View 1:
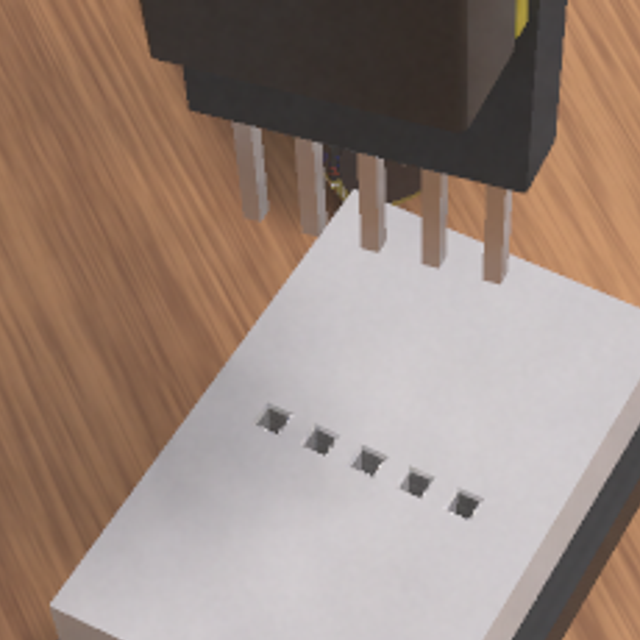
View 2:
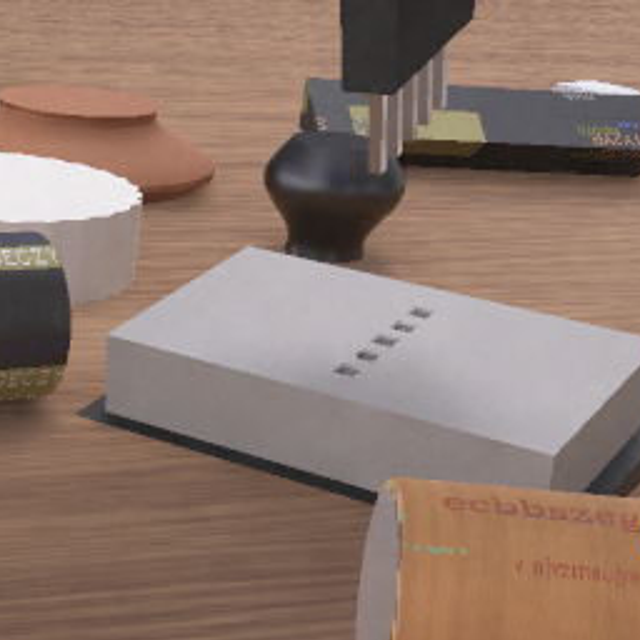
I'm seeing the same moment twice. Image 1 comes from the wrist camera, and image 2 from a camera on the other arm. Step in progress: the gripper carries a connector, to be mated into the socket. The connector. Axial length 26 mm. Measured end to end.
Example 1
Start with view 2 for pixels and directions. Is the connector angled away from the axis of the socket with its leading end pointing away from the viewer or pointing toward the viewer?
away
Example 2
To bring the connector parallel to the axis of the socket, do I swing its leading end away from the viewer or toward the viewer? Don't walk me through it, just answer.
toward
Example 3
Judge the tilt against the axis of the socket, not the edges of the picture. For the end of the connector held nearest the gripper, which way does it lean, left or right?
left
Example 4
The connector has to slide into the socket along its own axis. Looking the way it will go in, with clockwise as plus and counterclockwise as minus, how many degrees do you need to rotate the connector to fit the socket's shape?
+6°
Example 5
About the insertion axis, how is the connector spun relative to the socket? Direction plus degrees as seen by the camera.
CCW 6°
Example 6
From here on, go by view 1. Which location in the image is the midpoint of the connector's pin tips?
[373, 244]
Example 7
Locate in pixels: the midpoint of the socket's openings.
[367, 460]
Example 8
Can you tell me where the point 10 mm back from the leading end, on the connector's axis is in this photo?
[369, 123]
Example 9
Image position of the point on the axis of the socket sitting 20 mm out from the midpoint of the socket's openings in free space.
[370, 292]
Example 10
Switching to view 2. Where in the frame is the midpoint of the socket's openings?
[385, 340]
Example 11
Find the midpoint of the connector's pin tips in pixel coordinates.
[408, 138]
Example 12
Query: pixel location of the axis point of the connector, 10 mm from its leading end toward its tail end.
[410, 51]
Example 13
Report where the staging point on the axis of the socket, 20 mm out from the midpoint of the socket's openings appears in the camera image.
[402, 181]
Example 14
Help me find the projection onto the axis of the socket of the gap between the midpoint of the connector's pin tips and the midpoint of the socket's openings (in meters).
0.0250
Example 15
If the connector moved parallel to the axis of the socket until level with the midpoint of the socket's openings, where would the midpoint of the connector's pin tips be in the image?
[386, 339]
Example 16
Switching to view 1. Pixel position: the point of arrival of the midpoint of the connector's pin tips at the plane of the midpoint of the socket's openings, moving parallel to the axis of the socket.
[369, 461]
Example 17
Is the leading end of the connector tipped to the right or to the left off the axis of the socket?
right
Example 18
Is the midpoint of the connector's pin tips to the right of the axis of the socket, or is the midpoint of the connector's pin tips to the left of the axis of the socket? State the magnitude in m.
0.0002 m right
